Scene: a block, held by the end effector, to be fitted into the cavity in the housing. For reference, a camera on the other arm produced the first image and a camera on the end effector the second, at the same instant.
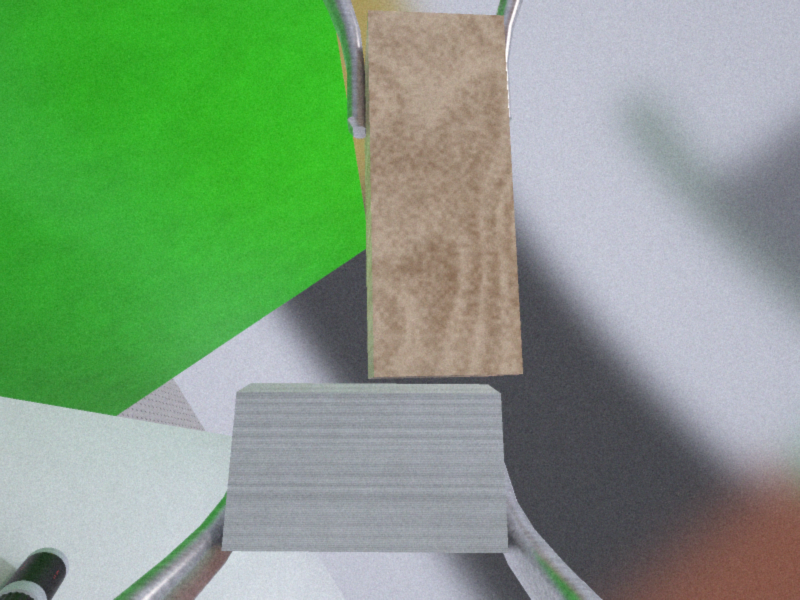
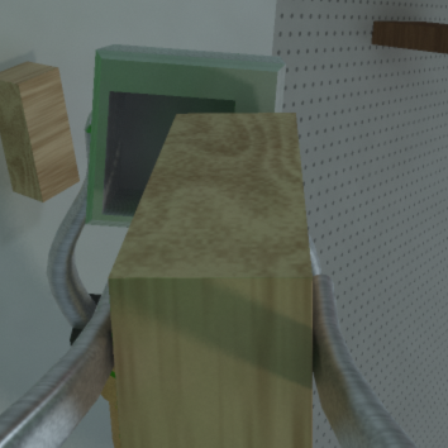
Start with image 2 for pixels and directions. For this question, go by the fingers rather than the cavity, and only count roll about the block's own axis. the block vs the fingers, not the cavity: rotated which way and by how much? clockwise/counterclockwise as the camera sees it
counterclockwise, 3°
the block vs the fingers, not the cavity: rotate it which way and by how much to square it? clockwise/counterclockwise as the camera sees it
clockwise, 3°
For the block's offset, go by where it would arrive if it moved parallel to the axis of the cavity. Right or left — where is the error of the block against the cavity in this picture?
Right
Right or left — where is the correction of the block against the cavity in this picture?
Left
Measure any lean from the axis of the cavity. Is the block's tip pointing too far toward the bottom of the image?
No
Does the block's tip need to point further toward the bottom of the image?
Yes
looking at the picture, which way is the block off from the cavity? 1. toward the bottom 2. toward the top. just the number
1
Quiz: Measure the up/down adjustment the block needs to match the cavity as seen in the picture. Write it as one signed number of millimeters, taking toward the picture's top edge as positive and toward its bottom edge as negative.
+2.2 mm
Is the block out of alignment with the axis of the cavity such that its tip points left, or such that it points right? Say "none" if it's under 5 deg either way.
none
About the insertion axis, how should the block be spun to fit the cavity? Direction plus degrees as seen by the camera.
CW 5°
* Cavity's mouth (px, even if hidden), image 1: (355, 397)
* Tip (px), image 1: (437, 376)
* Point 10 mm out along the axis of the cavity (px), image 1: (357, 358)
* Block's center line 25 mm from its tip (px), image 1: (434, 279)
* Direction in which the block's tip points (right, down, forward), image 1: [0.02, 0.99, -0.15]
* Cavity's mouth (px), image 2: (168, 157)
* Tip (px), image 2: (237, 168)
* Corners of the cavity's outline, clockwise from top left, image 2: (109, 91), (235, 100), (226, 223), (101, 214)
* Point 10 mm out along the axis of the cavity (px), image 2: (164, 165)
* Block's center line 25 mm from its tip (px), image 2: (232, 206)
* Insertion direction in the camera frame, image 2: [-0.01, -0.08, 1.00]
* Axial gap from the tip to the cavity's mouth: 5.2 mm
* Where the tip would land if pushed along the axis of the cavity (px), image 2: (237, 165)
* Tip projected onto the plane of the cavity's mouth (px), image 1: (437, 397)
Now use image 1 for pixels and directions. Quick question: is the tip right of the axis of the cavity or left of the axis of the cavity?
Right
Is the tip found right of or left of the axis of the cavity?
Right
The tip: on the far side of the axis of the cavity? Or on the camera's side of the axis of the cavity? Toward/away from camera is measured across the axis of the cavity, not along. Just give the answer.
Camera's side
